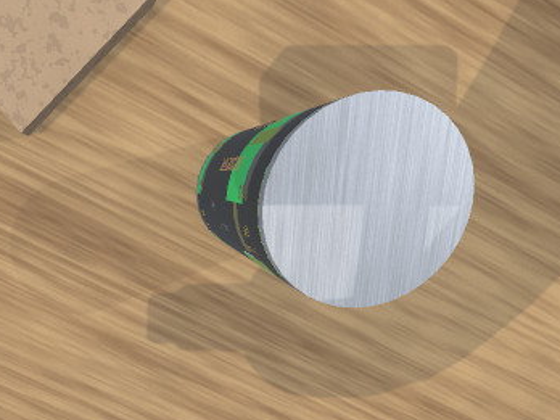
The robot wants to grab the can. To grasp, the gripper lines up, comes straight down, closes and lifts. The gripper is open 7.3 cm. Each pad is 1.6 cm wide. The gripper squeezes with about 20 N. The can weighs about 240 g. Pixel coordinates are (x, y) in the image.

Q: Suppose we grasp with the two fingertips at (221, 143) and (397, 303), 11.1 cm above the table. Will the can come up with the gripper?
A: Yes
